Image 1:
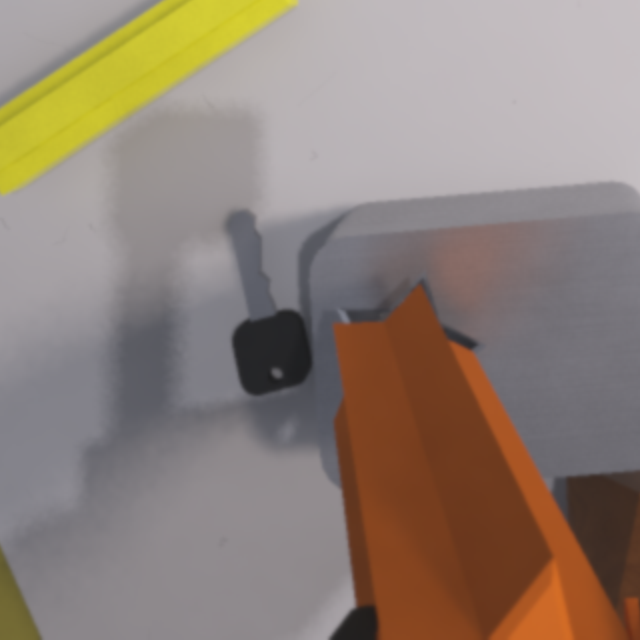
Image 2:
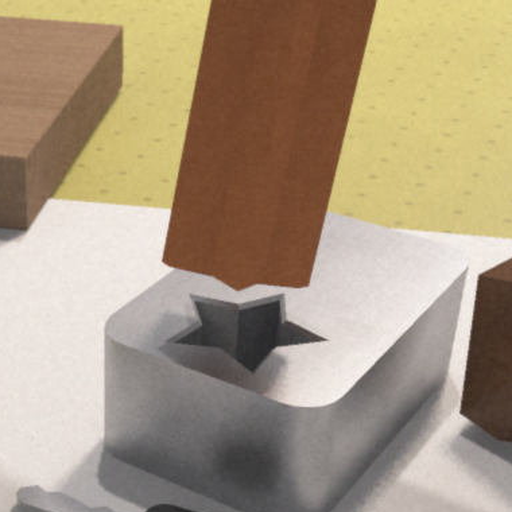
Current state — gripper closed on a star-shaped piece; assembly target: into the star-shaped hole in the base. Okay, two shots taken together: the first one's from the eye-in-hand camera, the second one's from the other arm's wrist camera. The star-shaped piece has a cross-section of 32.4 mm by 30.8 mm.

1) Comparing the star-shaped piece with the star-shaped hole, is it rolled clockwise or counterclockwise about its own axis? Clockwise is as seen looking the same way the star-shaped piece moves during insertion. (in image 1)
clockwise
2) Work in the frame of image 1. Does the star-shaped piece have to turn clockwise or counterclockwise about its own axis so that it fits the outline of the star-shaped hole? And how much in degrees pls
3.3 deg counterclockwise
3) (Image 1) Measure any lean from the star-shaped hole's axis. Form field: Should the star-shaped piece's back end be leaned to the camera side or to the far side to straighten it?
The back end should be leaned 4.8° to the far side.
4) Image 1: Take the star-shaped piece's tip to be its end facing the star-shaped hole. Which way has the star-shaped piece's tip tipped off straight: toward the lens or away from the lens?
Away from the lens, by 4.8°.
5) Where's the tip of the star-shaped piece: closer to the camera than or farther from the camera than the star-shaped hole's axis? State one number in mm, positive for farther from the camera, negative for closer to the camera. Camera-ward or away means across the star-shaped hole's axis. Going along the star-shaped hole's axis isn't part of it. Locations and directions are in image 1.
-3
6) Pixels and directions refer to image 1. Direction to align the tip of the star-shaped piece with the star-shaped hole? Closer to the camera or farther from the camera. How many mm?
3 mm farther
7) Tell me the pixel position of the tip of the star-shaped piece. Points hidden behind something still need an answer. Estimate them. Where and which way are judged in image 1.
[396, 360]
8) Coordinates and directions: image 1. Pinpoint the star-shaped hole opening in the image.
[405, 352]
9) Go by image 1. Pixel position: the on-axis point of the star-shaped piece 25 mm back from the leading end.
[414, 416]
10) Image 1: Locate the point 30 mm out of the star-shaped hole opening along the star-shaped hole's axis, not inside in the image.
[387, 419]
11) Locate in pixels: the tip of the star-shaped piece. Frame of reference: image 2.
[232, 271]
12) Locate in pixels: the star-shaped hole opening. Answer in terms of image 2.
[243, 327]
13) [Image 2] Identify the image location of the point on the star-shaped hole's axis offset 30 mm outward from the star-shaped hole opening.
[253, 205]
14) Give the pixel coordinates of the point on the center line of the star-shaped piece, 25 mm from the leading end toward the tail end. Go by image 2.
[256, 159]
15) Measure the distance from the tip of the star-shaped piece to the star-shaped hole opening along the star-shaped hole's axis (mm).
13
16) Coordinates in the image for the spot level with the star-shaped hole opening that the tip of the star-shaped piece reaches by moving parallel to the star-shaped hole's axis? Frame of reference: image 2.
[229, 322]
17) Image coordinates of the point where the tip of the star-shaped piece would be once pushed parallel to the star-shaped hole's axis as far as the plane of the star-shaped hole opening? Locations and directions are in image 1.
[404, 336]
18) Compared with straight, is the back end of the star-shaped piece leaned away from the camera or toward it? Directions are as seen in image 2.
Away from the camera
